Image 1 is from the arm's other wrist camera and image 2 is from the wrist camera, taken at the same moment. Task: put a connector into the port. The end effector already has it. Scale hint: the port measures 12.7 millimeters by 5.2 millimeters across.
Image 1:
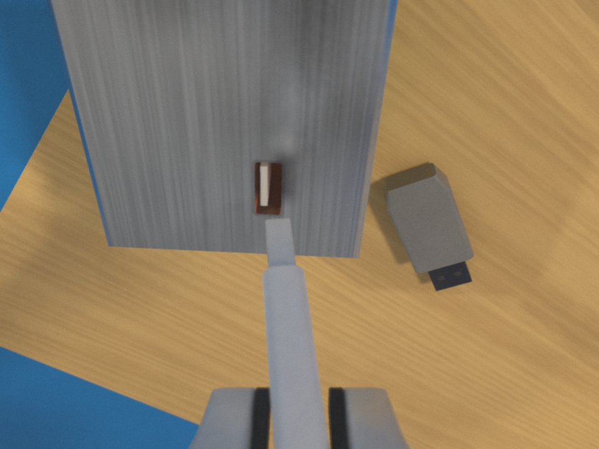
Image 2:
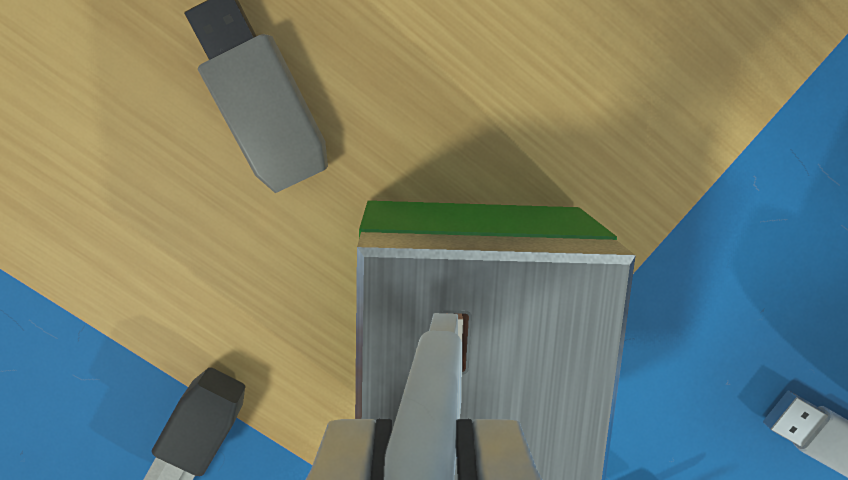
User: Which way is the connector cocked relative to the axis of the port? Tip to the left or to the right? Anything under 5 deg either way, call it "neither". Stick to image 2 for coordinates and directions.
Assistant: Right

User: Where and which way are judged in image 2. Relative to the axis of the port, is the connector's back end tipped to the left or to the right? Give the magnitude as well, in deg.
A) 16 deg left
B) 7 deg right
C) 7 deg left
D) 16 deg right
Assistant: C

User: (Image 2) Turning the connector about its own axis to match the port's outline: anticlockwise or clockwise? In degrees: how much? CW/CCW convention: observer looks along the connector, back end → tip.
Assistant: Clockwise, 2 deg

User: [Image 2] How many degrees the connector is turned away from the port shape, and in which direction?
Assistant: 2° counterclockwise

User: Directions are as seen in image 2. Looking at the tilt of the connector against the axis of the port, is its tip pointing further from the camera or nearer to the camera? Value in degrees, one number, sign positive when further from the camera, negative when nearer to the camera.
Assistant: +4

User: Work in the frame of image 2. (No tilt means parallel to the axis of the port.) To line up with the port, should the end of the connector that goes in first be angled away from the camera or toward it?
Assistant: toward

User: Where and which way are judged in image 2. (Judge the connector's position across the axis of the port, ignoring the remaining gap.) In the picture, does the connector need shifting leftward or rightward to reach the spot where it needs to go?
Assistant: It needs shifting rightward.

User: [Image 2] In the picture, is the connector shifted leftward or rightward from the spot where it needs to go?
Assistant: It's shifted leftward.

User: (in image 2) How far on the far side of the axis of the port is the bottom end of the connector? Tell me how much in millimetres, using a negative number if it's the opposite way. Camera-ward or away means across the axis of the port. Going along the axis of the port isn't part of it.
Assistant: -4.7

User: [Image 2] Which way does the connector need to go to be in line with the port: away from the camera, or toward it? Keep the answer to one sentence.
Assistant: It needs to go away from the camera.
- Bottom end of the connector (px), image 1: (278, 241)
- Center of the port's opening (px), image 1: (268, 189)
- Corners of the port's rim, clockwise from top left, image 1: (254, 161), (282, 163), (281, 215), (255, 213)
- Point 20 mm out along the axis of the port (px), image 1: (259, 261)
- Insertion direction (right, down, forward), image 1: [0.03, -0.66, 0.75]
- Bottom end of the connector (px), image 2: (445, 344)
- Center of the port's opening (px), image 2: (454, 342)
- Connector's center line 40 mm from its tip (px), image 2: (423, 467)
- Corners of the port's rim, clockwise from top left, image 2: (442, 313), (469, 313), (465, 372), (439, 371)
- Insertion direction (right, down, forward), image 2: [-0.03, -0.26, 0.96]
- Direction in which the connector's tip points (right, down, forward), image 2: [0.10, -0.21, 0.97]
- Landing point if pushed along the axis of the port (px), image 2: (442, 322)
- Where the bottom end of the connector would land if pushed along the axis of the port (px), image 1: (281, 207)

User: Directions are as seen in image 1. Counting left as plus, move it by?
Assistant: 2.9 mm

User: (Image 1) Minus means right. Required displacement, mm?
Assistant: 2.9 mm
